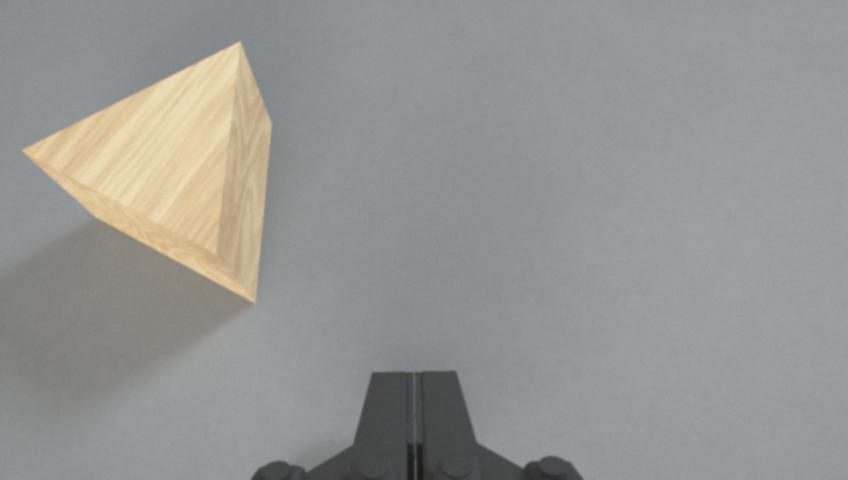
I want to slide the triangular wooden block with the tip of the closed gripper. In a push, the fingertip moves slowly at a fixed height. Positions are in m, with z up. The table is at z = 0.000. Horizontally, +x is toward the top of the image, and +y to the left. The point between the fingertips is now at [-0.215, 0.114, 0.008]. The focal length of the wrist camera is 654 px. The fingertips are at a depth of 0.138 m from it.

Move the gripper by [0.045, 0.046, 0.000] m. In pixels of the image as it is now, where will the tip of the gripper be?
[218, 220]

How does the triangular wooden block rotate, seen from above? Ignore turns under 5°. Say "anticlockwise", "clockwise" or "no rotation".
clockwise

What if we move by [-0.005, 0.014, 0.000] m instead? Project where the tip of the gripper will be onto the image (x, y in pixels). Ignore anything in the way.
[346, 441]

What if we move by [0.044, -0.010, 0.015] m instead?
[462, 197]
